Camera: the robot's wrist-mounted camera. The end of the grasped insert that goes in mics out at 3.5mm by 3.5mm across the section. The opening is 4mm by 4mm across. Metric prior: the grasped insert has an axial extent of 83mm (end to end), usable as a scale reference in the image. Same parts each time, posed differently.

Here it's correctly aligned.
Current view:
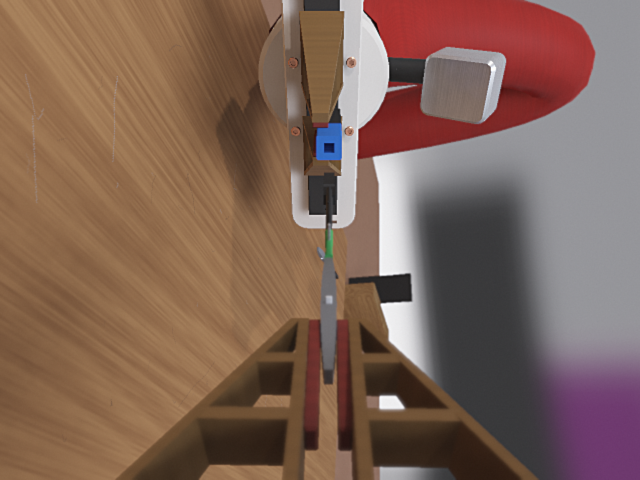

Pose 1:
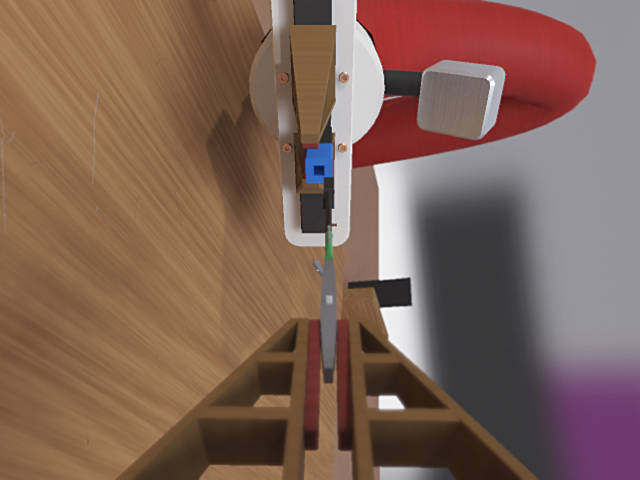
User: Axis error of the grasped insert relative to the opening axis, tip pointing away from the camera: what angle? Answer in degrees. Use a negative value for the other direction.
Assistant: 1

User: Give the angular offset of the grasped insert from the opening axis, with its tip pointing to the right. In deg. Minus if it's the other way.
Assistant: 0

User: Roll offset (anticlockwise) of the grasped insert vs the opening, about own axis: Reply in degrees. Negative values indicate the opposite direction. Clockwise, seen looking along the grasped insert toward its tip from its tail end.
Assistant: 0

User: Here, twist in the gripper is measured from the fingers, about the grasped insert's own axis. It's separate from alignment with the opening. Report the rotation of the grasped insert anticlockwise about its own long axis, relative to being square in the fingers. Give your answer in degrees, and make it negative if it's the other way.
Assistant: 0

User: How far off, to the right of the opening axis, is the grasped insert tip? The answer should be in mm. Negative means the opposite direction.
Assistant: 3.6
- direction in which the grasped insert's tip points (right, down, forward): [0.02, -0.53, 0.85]

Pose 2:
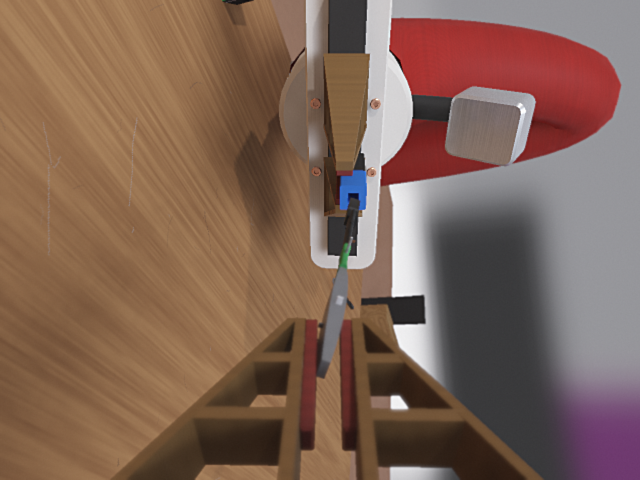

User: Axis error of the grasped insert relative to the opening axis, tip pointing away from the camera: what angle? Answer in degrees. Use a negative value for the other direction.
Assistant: 6

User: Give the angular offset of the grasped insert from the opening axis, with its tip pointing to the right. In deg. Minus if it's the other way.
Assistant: 4

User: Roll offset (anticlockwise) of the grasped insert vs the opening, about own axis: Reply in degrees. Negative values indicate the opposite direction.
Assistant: -16

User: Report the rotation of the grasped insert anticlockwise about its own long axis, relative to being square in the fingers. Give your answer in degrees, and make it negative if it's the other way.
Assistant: -16

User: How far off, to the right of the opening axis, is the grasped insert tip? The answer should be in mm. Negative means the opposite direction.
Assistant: 0.2
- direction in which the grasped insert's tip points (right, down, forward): [0.13, -0.43, 0.89]

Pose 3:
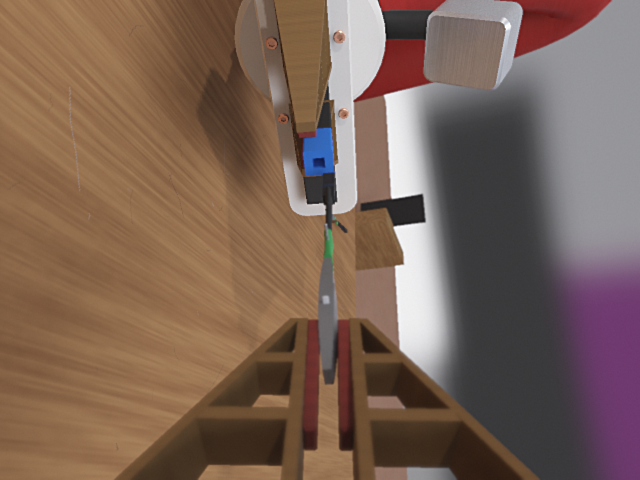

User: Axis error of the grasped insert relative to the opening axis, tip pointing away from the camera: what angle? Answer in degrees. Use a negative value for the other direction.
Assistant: 10

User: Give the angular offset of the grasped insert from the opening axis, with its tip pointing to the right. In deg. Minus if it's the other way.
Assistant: 1

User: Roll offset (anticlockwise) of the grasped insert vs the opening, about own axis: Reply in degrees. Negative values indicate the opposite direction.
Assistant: 2

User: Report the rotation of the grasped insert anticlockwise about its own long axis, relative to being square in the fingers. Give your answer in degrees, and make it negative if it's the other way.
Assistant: 7

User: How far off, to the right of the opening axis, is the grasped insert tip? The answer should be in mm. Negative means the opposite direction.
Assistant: 3.2
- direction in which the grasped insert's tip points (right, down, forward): [0.02, -0.55, 0.83]

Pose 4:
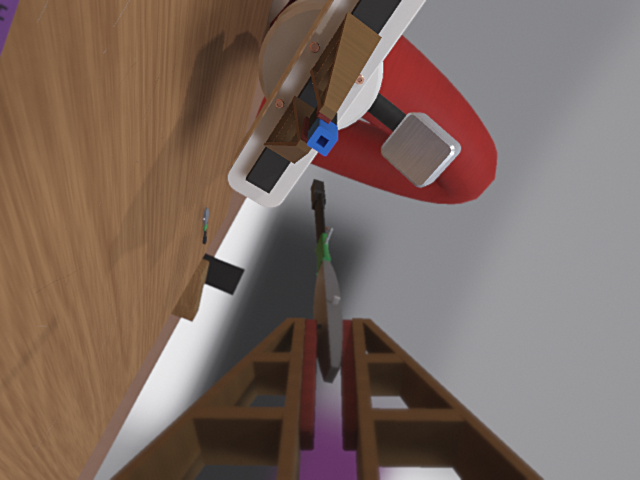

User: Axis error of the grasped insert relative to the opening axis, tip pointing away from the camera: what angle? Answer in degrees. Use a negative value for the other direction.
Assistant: 2

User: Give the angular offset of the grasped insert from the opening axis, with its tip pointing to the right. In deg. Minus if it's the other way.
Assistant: -3

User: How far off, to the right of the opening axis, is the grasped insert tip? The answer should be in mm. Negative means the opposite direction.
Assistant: -1.2
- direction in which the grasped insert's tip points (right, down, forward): [-0.04, -0.52, 0.85]

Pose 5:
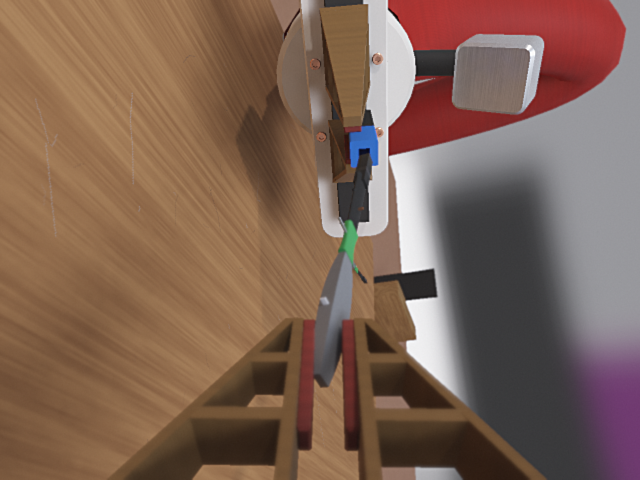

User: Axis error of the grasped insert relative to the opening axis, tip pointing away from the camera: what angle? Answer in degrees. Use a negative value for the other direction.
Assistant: -4

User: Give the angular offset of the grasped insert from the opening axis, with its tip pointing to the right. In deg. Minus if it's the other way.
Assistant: 10

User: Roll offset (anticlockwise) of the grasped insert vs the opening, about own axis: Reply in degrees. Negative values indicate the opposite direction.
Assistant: 18

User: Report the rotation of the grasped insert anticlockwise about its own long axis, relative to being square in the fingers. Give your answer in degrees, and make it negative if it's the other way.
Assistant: 23
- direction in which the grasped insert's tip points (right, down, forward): [0.18, -0.63, 0.76]

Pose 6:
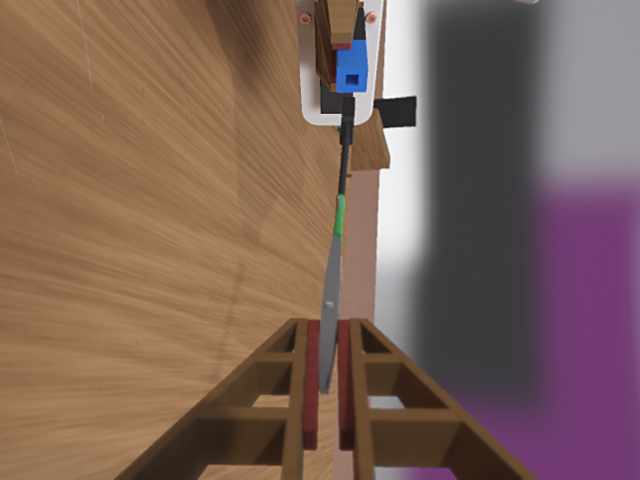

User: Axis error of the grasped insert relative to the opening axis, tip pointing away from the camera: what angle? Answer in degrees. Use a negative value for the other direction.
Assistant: 0

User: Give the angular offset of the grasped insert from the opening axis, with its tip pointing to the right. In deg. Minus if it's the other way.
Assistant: 5

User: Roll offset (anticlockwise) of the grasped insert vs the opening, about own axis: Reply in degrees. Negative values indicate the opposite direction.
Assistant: 2

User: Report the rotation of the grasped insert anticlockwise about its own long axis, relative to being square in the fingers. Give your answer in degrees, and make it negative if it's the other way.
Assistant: 2

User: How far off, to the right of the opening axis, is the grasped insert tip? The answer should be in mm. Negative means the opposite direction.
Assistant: -1.0
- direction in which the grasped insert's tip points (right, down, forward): [0.09, -0.83, 0.55]

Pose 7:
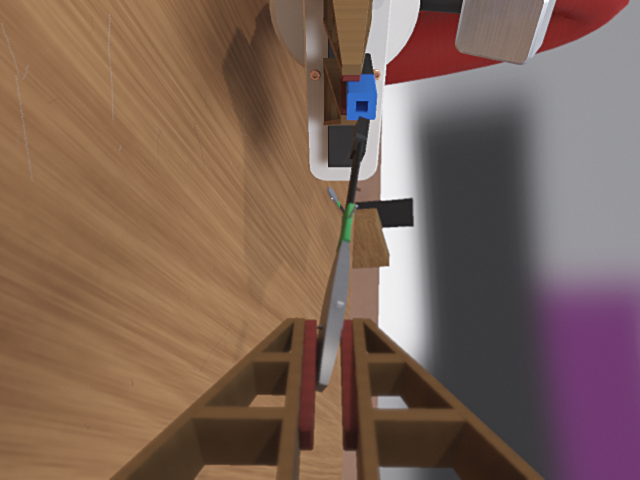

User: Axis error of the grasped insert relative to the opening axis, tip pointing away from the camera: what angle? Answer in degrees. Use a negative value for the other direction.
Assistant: -6

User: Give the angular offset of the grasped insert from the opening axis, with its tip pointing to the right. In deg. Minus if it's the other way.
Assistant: 9

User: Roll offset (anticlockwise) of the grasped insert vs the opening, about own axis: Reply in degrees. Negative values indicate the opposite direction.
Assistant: -17

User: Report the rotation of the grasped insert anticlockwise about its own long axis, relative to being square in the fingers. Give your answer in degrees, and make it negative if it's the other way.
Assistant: -16

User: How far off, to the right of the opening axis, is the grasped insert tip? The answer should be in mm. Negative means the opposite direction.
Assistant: -0.2
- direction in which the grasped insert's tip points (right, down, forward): [0.15, -0.76, 0.63]
